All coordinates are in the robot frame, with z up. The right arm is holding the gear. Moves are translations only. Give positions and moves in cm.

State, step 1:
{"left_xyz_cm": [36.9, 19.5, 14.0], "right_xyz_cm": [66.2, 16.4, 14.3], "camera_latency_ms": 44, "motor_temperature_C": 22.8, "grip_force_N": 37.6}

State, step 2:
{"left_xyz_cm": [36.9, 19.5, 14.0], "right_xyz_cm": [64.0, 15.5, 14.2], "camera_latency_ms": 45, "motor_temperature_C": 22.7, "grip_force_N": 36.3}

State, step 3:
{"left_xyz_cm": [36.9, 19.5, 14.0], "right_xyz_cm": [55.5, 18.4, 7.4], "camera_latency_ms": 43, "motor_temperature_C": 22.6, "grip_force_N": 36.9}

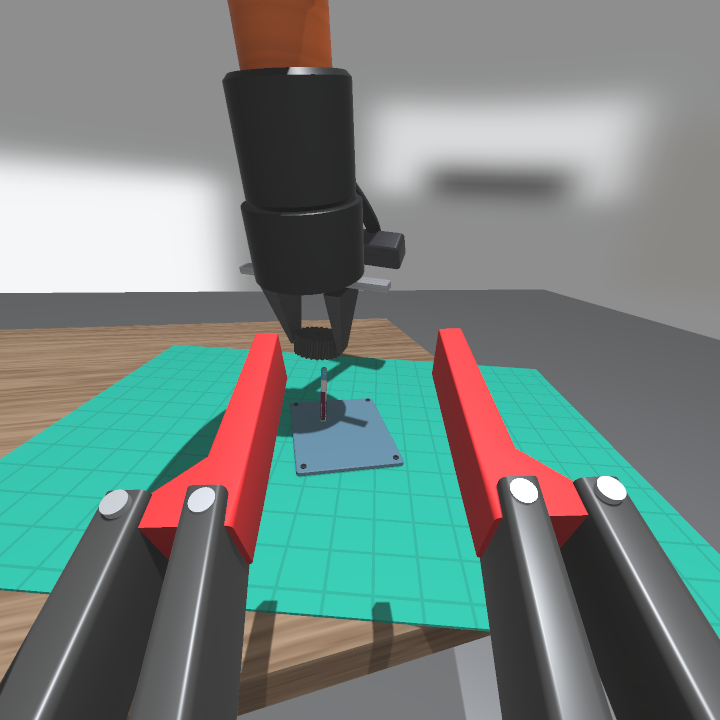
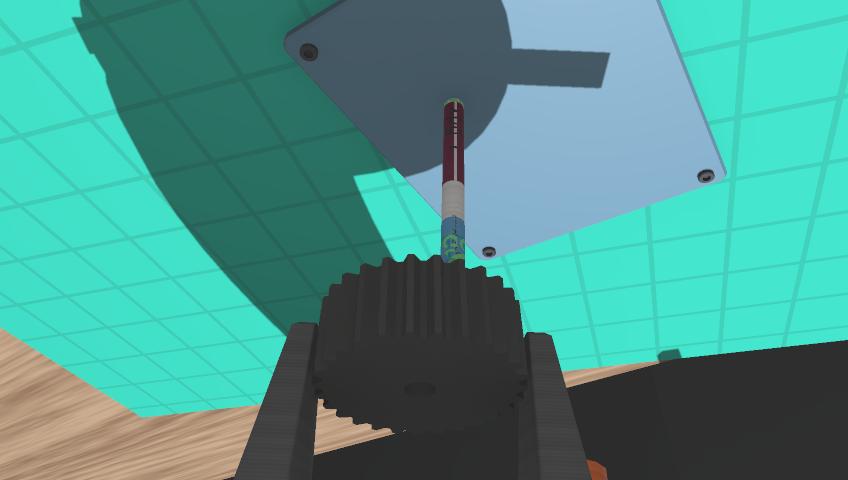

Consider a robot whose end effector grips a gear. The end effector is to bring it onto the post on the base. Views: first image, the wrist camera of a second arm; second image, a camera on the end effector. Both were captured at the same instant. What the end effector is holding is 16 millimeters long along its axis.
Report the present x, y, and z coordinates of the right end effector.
[55.5, 18.4, 7.4]

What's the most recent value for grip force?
36.9 N

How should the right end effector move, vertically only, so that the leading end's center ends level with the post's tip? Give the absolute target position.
[55.5, 18.4, 6.1]

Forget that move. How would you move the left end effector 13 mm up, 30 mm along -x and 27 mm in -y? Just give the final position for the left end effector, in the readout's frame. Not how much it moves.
[33.9, 16.8, 15.3]

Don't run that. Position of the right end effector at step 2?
[64.0, 15.5, 14.2]
